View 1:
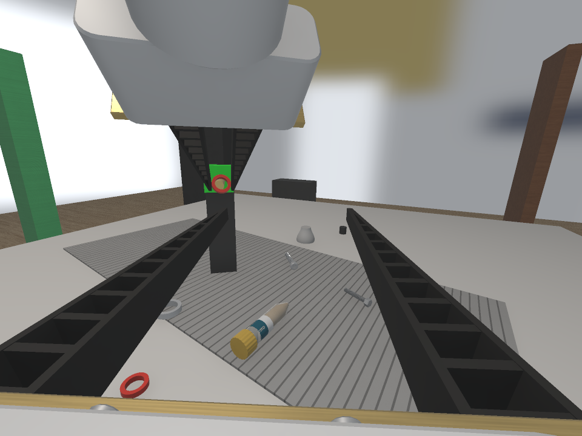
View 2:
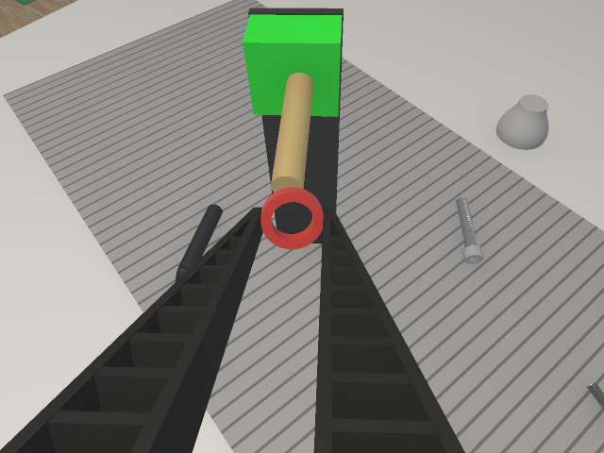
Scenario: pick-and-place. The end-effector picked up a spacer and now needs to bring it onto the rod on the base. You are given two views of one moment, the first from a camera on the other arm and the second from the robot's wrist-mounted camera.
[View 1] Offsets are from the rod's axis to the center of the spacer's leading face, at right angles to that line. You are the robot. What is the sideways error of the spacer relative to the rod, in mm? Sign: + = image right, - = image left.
+3.2 mm
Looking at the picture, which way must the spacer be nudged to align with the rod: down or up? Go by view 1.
Down
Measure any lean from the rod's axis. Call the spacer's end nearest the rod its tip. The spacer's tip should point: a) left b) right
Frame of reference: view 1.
b
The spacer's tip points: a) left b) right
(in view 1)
a
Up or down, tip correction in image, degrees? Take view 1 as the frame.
Up 27°
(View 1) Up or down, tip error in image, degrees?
Down 27°
